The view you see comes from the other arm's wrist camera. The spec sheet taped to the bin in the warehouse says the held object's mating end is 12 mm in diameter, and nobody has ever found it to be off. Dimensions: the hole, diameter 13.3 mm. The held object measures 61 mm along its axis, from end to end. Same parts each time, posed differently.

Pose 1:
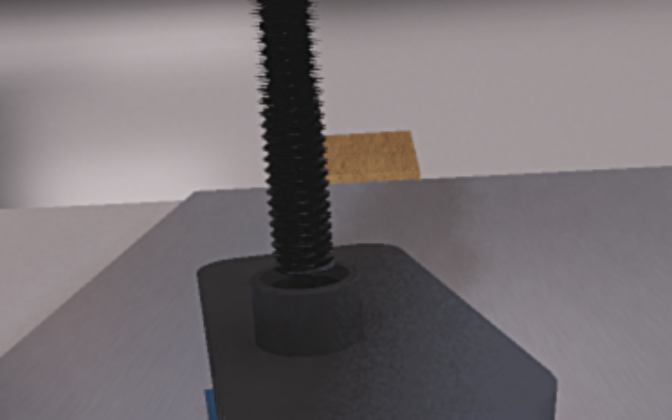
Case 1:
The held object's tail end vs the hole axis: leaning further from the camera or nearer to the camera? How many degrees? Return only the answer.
0.0°
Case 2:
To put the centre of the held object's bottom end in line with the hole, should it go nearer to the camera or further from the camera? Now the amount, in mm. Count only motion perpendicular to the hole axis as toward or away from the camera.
0.0 mm
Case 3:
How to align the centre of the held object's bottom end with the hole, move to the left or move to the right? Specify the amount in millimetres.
0.0 mm
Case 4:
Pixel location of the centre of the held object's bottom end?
(303, 266)
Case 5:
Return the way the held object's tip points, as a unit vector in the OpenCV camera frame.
[0.07, 0.90, 0.44]

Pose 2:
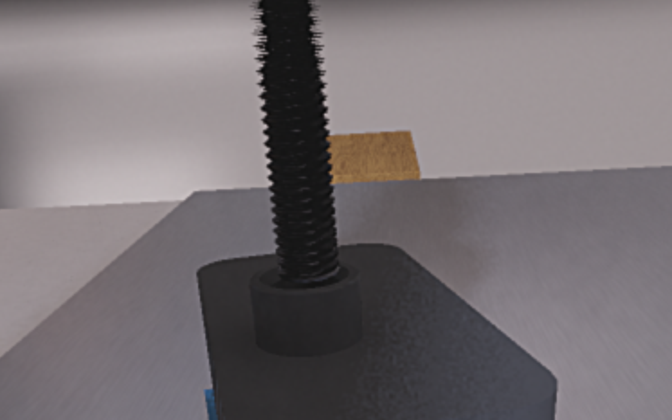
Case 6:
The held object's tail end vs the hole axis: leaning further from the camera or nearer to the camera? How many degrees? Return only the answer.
Nearer, 2.5°
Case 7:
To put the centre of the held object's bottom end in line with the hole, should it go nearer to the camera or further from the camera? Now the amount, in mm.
Further, 1.7 mm
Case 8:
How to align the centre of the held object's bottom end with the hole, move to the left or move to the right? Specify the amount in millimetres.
Left, 0.9 mm
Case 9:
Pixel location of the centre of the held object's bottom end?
(309, 273)
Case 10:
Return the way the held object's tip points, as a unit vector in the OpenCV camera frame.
[0.08, 0.87, 0.48]
